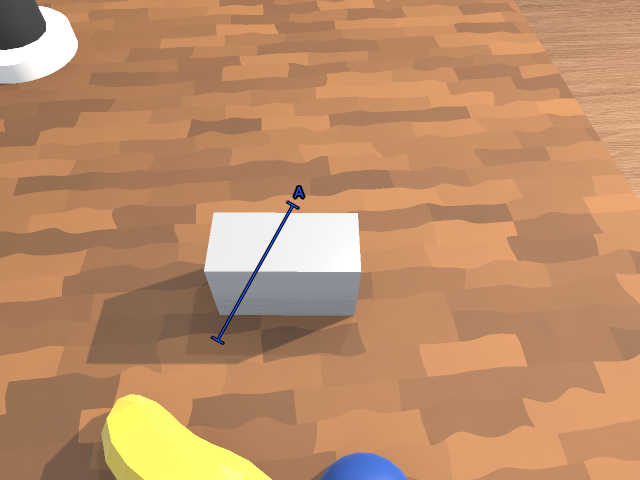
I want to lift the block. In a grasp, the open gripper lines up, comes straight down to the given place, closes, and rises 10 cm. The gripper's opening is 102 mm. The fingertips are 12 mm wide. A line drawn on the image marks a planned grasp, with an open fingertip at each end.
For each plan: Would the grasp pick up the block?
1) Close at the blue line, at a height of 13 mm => Yes.
